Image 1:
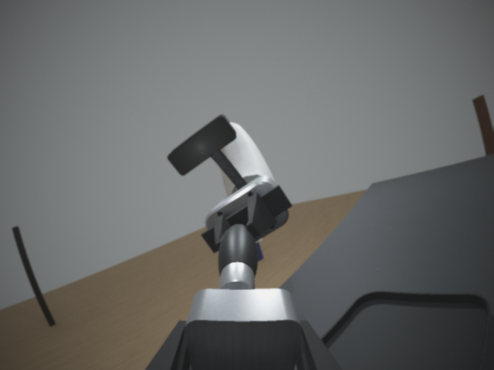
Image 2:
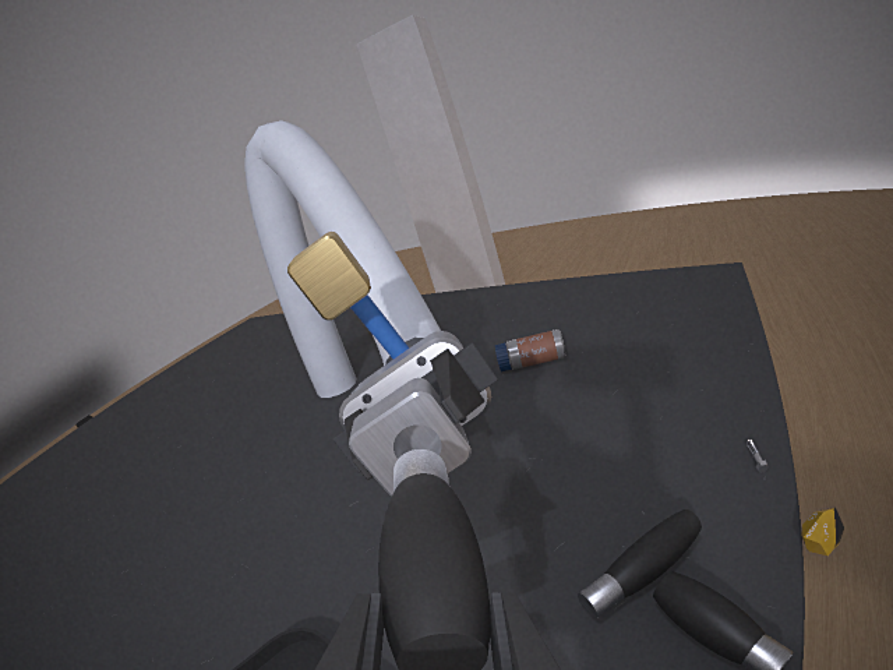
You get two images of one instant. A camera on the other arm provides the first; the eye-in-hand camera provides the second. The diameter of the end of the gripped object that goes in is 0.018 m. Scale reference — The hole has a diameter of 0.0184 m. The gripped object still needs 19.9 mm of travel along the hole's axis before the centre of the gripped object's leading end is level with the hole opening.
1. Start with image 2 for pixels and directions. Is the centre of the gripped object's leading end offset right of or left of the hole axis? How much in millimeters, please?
0.1 mm left
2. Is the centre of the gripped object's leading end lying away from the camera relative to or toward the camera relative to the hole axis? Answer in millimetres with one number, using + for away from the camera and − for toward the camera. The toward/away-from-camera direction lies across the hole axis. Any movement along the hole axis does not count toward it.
-0.1
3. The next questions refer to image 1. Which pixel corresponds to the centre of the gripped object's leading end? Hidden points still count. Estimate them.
(236, 295)
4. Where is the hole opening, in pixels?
(235, 323)
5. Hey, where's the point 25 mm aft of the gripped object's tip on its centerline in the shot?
(237, 270)
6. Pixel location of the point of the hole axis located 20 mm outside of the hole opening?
(236, 296)
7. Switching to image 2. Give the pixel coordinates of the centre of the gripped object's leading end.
(419, 471)
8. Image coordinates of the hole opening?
(417, 446)
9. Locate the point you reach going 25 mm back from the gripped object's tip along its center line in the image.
(424, 511)
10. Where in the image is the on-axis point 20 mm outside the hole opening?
(420, 471)
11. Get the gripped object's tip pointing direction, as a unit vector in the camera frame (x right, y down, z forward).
[-0.09, -0.19, 0.98]
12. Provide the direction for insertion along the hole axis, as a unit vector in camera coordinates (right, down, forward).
[-0.09, -0.19, 0.98]
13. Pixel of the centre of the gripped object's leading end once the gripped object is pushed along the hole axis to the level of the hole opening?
(417, 446)
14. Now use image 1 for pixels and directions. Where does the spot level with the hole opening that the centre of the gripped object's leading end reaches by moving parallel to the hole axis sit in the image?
(236, 323)
